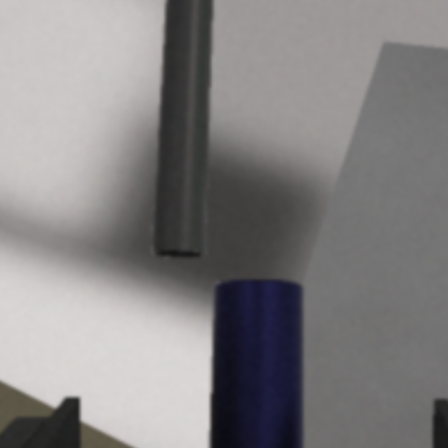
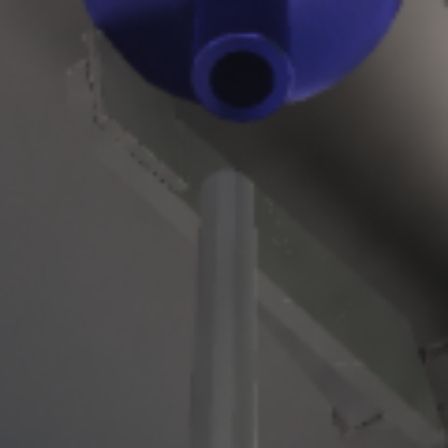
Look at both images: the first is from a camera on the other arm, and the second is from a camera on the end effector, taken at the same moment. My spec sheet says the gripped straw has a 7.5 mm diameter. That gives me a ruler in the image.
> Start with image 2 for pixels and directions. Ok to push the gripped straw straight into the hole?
Not yet. Move the gripped straw 1.8 mm to the right and 16.5 mm nearer to the camera. Then guide it straight in.
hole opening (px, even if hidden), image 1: [258, 283]
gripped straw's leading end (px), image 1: [178, 254]
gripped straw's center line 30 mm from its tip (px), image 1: [187, 53]
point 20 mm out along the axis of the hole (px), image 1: [260, 157]
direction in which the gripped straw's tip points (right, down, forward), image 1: [-0.01, 0.95, -0.31]
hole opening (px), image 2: [242, 79]
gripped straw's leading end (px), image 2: [227, 192]
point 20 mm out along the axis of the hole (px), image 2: [241, 160]
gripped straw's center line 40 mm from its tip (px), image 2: [223, 391]
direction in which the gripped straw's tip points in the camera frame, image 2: [0.02, -0.52, 0.85]
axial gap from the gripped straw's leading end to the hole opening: 2.5 mm
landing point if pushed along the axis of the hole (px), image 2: [227, 182]
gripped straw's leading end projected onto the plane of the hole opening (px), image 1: [177, 272]
